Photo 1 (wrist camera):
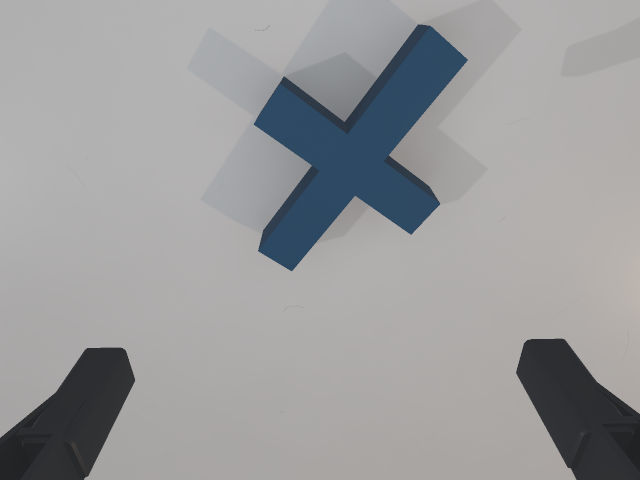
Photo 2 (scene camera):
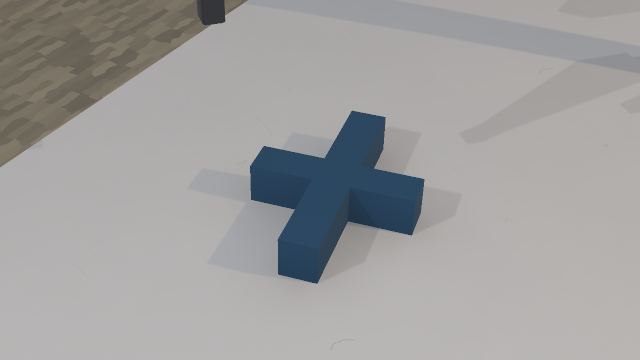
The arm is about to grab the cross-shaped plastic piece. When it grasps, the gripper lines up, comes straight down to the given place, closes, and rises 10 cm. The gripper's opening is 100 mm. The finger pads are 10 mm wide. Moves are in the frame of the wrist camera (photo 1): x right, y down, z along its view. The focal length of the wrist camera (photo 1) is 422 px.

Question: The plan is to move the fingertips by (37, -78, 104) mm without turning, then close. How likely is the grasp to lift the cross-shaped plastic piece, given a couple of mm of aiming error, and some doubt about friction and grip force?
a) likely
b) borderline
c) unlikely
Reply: b

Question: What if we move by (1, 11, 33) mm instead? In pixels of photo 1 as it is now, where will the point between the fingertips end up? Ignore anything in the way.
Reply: (327, 364)

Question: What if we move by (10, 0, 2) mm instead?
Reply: (361, 358)

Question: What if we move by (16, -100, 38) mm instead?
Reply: (370, 41)

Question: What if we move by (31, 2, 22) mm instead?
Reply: (422, 346)

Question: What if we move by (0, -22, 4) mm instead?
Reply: (324, 274)

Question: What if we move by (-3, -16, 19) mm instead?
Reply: (314, 289)
